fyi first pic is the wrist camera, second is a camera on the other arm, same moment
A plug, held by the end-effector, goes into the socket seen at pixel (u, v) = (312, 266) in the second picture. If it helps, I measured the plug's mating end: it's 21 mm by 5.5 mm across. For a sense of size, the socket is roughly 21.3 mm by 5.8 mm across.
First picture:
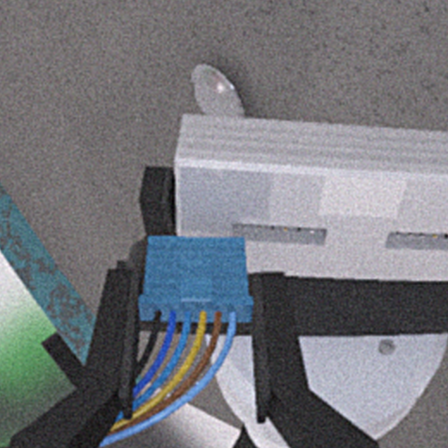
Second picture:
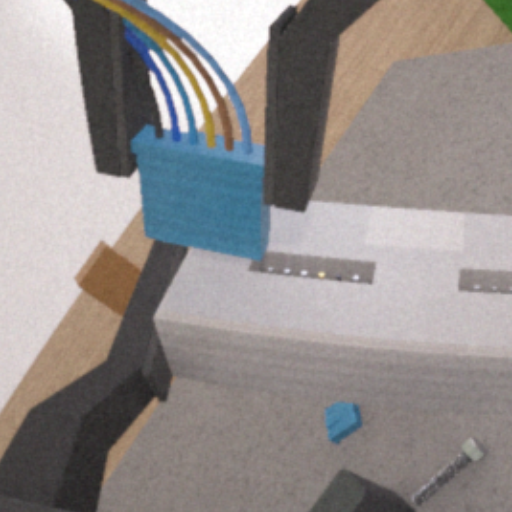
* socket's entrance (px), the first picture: x=279, y=234
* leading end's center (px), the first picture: x=196, y=244
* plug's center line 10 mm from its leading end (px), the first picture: x=196, y=278
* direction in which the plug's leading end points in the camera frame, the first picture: [-0.02, -0.58, 0.81]
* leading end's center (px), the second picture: x=206, y=241
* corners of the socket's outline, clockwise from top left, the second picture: x=256, y=249, x=376, y=261, x=372, y=284, x=247, y=271
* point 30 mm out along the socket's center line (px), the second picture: x=301, y=112
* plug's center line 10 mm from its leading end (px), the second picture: x=204, y=192
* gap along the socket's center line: 4 mm
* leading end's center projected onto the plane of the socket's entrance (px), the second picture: x=210, y=258
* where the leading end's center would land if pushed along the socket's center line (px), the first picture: x=198, y=231
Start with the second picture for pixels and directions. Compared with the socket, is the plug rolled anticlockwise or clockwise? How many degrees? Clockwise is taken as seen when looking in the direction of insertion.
0°
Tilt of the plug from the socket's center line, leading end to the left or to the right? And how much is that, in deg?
6° left
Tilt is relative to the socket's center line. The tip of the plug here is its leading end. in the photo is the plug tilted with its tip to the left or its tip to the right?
left
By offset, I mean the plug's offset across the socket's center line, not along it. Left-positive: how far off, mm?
17 mm
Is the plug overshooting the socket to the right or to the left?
left
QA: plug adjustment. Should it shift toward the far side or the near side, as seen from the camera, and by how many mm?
Near side, 6 mm
